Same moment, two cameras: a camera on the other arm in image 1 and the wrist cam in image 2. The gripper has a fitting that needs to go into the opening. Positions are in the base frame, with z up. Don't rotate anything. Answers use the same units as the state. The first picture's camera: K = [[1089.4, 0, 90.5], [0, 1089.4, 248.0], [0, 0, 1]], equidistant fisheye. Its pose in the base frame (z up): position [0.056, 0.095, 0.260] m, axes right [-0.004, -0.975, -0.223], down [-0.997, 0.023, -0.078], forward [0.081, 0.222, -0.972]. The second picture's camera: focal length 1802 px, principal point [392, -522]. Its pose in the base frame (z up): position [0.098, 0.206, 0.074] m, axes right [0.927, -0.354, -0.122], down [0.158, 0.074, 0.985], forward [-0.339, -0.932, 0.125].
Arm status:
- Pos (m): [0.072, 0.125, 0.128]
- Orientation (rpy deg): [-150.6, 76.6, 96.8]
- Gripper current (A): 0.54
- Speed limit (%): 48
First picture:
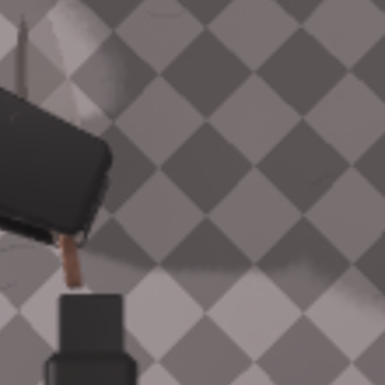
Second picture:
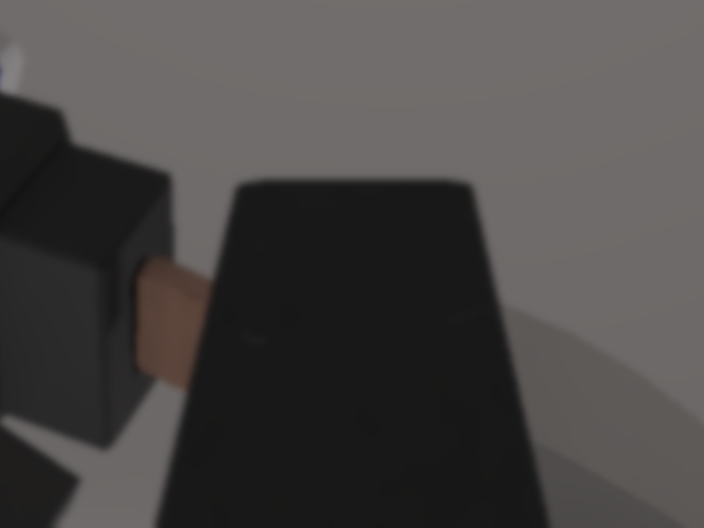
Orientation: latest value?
[-150.6, 76.6, 96.8]

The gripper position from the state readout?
[0.072, 0.125, 0.128]

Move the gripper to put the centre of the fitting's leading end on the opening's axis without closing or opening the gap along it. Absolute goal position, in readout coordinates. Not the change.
[0.072, 0.123, 0.130]
